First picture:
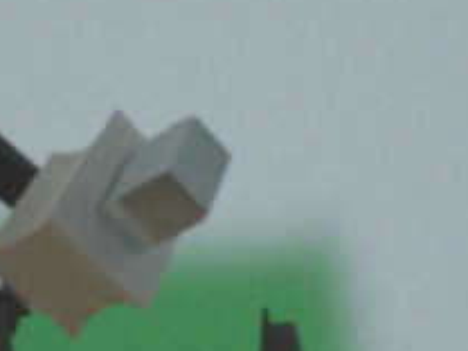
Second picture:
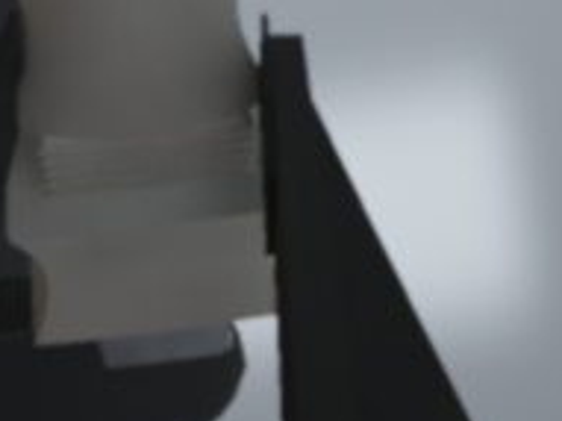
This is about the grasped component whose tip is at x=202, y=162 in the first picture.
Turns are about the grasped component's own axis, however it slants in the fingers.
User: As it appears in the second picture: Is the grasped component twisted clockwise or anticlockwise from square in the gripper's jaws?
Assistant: anticlockwise
